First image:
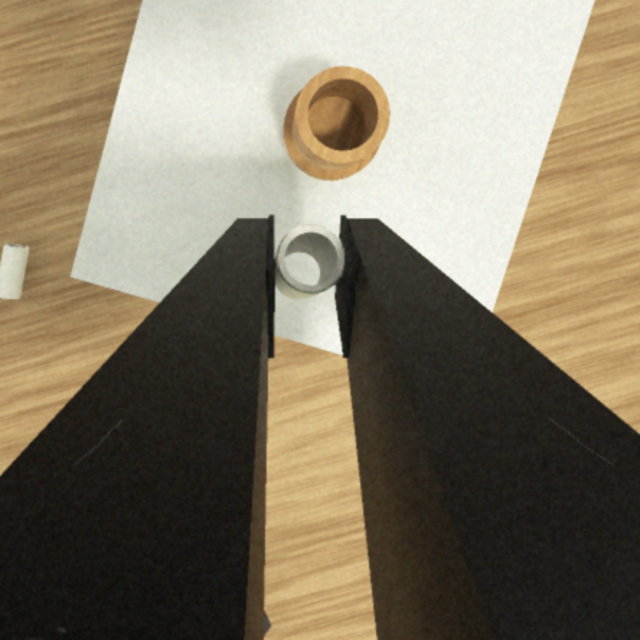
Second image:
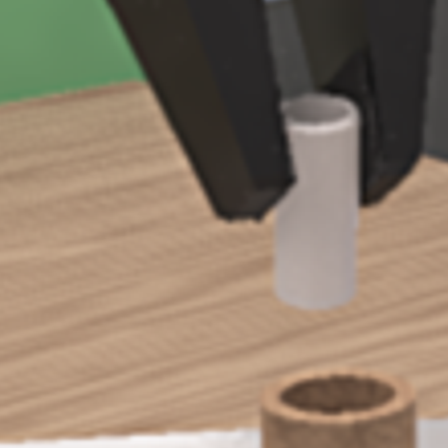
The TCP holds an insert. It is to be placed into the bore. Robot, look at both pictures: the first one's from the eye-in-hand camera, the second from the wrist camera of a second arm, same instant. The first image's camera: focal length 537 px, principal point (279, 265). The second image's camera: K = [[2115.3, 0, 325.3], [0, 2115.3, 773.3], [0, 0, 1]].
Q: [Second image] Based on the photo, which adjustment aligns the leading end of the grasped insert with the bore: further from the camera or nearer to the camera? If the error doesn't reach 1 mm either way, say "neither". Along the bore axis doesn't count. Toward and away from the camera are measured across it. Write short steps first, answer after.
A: The second image: bottom at (315, 290), bore at (337, 394)
The first image: bottom at (299, 272), bore at (343, 114)
Let g be the gap along the axis, d the offset away from the second image's camera, and s the offset to the right in the second image
s ≈ -2.2 mm
In the second image it looks 13.5 mm out along the axis: 0.94 g + 0.33 d = 13.5
In the first image it looks -28.6 mm out along the axis: 0.22 g - 0.94 d - 0.25 s = -28.6
Solving: g = 3.2 mm, d = 31.8 mm
Answer: nearer
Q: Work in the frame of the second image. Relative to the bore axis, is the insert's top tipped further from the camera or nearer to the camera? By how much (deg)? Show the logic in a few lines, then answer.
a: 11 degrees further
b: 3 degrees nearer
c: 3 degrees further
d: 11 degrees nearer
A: If it were straight, the insert would be seen about 74° from end-on
It's seen about 63° from end-on
Its top leans 74 - 63 = 11° nearer to the camera, so its bottom points further from the camera
Answer: d
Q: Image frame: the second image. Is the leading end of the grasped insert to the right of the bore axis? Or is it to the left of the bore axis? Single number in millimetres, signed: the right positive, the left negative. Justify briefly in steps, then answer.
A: Bottom at (315, 290), bore at (337, 394)
Gap along the axis ≈ 3.2 mm
Pushed straight in, it lands at (316, 314)
Its miss has a component of 18.0 px to the left
Scale that way ≈ 8.03 px/mm
Offset = 18.0 / 8.03 = 2.2 mm
Answer: -2.2
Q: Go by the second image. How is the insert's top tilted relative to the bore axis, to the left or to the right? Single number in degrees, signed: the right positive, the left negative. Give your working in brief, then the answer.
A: Bottom at (315, 290)
20 mm back along its center line: (316, 143)
If it were straight, that would be at (309, 133)
The difference has a component of 6.6 px to the right
At about 8.0 px/mm, that's 6.6 / 8.0 = 0.8 mm
Its top leans asin(0.8 / 20) = 2° that way, so its bottom points to the left
Answer: 2
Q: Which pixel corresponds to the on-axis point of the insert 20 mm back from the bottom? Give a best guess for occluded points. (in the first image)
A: (308, 261)
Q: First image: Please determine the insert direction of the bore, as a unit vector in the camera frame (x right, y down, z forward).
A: [-0.01, -0.09, 1.00]
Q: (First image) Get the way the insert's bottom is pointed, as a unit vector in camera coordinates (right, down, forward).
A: [-0.04, 0.10, 0.99]
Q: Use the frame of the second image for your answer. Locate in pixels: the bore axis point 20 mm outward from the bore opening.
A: (331, 225)
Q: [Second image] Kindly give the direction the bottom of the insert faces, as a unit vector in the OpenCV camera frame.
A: [-0.01, 0.76, 0.64]
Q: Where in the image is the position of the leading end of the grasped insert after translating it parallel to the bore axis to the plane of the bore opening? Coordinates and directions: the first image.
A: (298, 271)
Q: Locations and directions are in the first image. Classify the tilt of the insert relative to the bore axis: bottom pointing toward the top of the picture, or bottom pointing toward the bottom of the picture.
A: down
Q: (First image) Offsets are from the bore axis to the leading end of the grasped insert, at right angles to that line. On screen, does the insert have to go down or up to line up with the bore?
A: Up
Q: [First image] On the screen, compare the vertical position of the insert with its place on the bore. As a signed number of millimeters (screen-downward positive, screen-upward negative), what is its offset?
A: +30.6 mm
